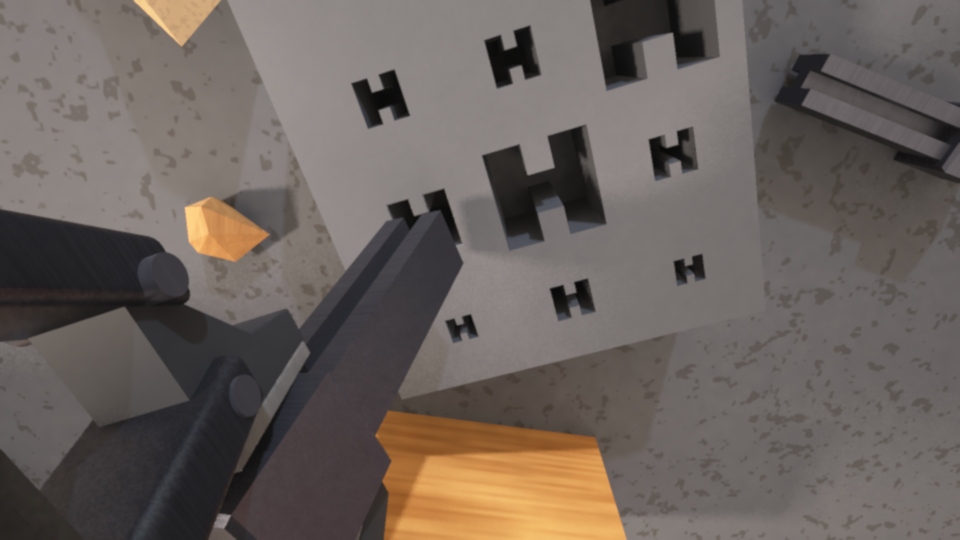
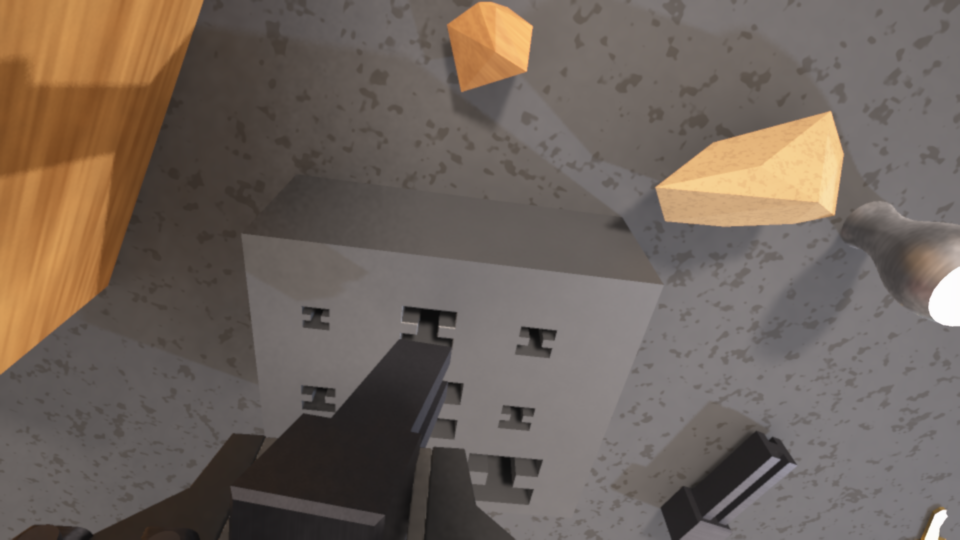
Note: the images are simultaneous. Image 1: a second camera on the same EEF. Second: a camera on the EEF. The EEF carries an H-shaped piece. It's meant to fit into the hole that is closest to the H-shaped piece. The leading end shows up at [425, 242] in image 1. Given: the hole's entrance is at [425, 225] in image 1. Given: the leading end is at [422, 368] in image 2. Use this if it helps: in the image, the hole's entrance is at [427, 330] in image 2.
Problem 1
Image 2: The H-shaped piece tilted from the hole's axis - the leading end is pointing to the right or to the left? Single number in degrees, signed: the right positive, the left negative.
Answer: 10

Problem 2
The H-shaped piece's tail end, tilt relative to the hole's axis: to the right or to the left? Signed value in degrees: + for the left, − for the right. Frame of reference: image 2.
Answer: 10

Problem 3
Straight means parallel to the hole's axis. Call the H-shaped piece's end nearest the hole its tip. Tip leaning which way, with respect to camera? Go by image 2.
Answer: Away from the camera.

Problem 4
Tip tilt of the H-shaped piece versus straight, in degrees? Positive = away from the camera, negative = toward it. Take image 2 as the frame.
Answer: +19°
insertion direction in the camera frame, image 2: [-0.01, -0.51, 0.86]
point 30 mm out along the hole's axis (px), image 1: [410, 269]
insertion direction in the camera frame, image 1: [0.00, -0.39, 0.92]
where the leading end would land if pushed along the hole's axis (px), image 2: [427, 334]
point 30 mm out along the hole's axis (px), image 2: [417, 406]

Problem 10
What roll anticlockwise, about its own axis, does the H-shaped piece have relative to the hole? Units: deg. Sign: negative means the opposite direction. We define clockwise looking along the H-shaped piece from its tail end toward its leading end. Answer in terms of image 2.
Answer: 2

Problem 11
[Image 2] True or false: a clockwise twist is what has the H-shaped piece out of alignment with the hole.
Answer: False
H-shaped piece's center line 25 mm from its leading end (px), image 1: [380, 311]
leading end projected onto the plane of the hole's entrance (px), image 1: [430, 223]
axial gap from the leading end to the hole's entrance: 15 mm

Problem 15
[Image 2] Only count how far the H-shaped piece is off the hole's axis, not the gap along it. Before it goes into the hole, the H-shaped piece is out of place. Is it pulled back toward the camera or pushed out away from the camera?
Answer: Pushed out
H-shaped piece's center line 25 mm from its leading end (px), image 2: [398, 409]

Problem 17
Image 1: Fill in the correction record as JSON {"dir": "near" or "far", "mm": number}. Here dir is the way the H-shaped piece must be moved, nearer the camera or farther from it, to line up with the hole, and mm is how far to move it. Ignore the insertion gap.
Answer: {"dir": "far", "mm": 1}

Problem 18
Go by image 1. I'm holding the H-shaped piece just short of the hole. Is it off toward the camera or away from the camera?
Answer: It's off toward the camera.

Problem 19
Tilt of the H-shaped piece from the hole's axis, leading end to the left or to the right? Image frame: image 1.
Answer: right
